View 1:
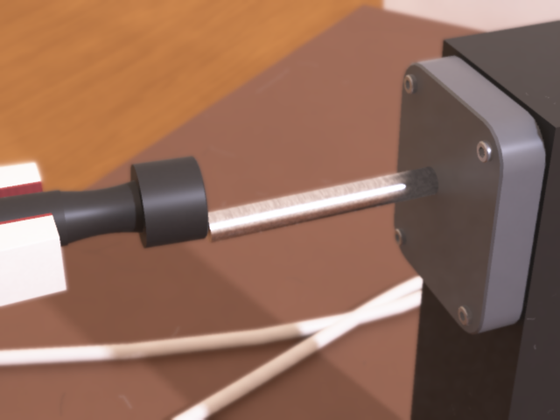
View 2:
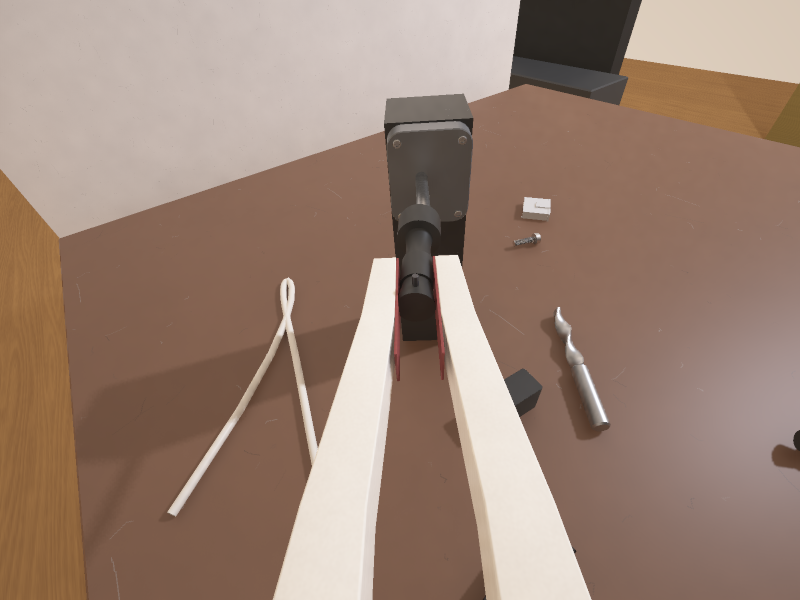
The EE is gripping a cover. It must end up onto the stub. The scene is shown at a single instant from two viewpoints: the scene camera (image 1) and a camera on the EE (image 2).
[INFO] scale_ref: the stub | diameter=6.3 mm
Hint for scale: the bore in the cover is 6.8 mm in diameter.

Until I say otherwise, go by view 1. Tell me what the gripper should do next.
Tilt the cover's back end 3° down in the image, pivoting on its leading end. Shift the cover 6.5 mm down in the image and 1.5 mm away from the camera. Then push it straight on.
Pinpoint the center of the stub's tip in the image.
[207, 228]
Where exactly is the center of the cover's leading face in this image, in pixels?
[198, 197]
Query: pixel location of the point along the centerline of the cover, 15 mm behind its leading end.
[125, 208]
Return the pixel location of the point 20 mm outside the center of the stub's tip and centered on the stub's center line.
[110, 248]
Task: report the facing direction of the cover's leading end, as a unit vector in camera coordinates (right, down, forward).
[0.96, -0.15, 0.25]
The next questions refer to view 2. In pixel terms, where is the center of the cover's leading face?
[419, 222]
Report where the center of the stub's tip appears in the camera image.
[425, 233]
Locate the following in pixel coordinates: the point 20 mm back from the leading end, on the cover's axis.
[418, 251]
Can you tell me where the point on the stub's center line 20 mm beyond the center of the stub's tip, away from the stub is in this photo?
[427, 263]
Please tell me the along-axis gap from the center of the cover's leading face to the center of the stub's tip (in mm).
0.6
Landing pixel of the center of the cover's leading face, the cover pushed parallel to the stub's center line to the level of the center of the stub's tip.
[419, 221]
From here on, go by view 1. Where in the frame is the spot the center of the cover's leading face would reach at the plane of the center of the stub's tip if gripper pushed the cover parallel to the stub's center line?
[202, 196]
